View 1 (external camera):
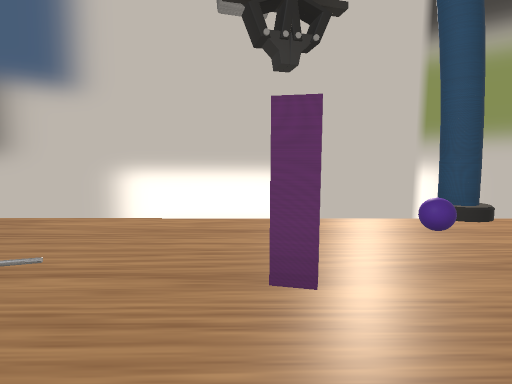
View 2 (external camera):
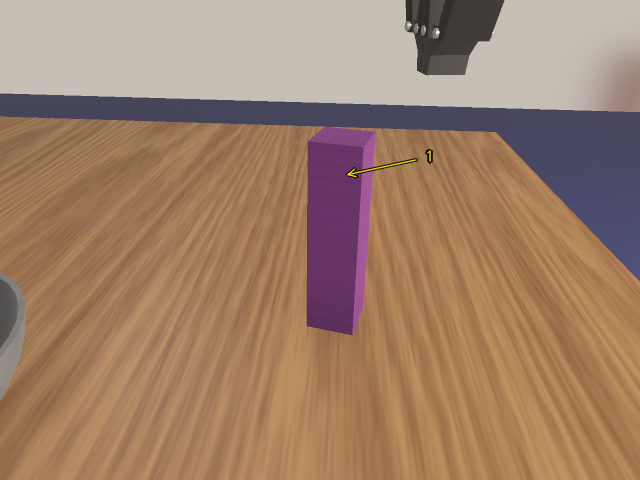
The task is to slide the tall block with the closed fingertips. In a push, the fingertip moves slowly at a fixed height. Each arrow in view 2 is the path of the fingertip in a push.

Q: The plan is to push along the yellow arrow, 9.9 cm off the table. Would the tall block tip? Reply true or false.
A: true
